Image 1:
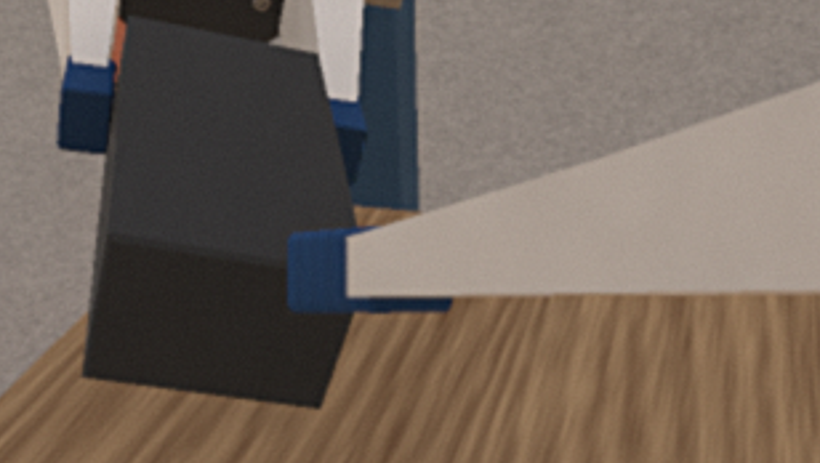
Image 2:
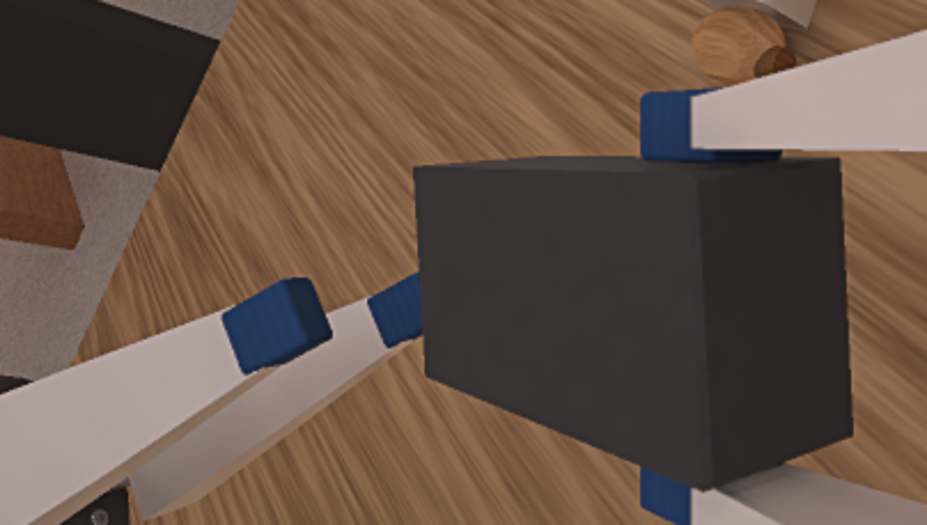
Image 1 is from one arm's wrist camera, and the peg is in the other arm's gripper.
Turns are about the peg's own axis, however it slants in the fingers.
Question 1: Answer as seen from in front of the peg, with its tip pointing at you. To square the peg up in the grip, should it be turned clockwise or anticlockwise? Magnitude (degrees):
3° anticlockwise
